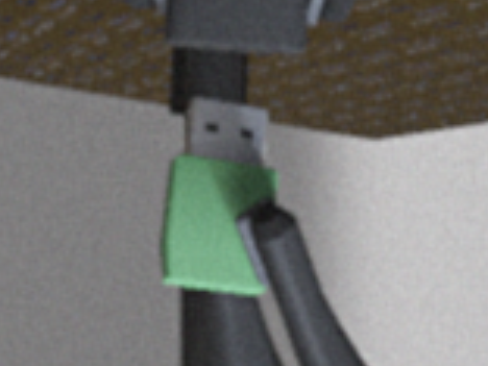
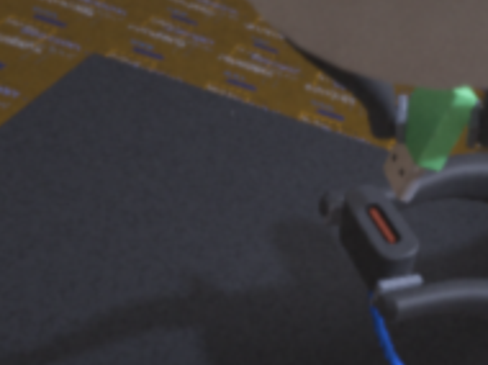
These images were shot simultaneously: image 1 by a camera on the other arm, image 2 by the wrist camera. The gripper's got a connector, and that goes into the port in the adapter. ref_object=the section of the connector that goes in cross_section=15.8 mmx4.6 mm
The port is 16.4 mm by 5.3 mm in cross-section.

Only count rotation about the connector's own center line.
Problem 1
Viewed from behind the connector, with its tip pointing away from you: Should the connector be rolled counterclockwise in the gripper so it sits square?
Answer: No
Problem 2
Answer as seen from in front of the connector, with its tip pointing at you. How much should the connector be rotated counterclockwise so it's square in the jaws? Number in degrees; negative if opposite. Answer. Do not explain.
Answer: 24
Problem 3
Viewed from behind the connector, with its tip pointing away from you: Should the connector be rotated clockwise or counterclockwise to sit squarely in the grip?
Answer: Clockwise
